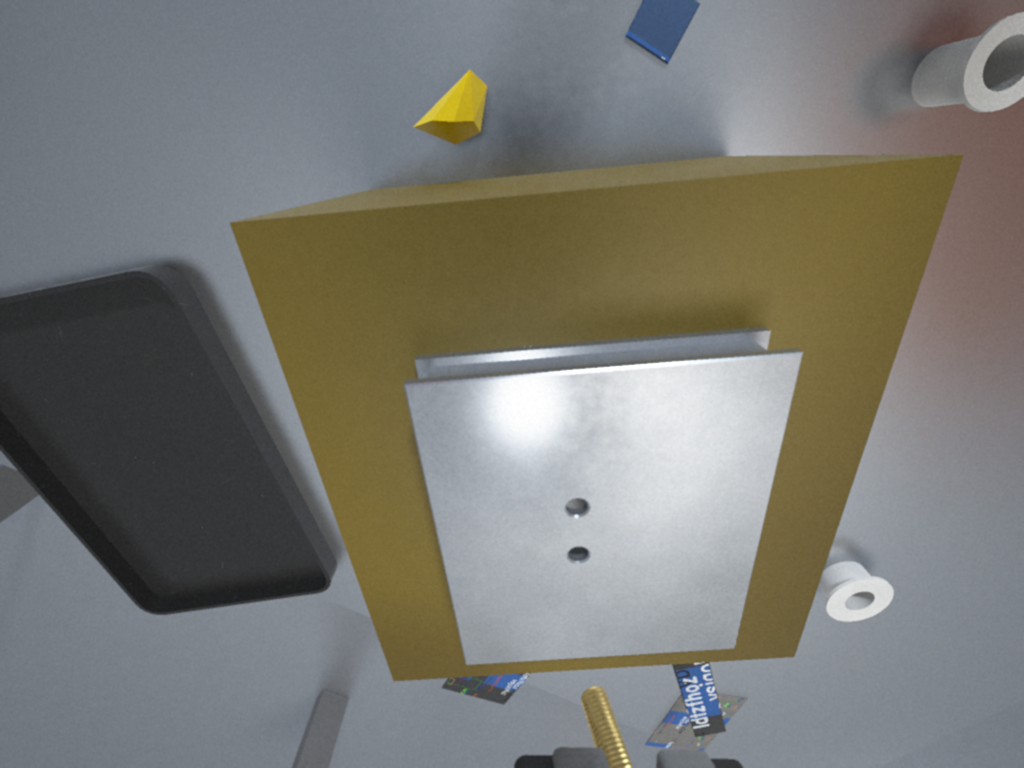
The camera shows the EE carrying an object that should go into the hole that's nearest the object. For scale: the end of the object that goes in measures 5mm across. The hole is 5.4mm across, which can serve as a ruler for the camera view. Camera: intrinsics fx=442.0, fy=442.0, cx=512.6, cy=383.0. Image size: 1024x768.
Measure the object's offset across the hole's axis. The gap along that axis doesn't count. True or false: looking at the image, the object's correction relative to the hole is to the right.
True
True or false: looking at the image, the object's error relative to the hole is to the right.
False
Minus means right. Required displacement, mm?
-2 mm
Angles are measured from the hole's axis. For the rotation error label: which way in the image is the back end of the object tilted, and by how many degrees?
Right, 10°
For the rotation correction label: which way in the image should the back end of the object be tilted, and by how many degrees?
Left, 10°
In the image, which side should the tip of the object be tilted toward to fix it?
Right
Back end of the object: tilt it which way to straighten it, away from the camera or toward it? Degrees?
Away from the camera, 7°
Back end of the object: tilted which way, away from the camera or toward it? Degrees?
Toward the camera, 7°
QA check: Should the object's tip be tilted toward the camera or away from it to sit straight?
The tip should be tilted 7° toward the camera.
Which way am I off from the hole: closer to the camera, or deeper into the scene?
Closer to the camera.
